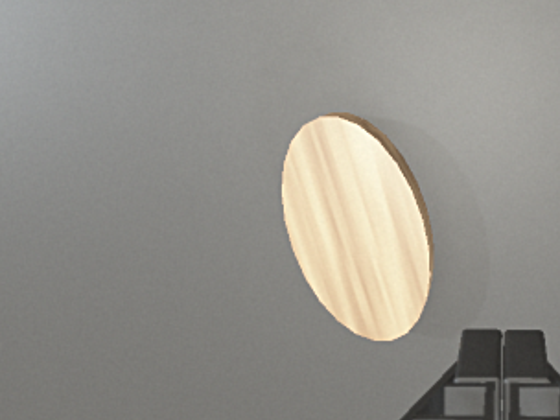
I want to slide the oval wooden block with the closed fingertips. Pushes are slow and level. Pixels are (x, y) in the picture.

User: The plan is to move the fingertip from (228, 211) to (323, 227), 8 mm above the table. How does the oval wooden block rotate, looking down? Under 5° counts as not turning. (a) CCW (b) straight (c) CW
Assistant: b
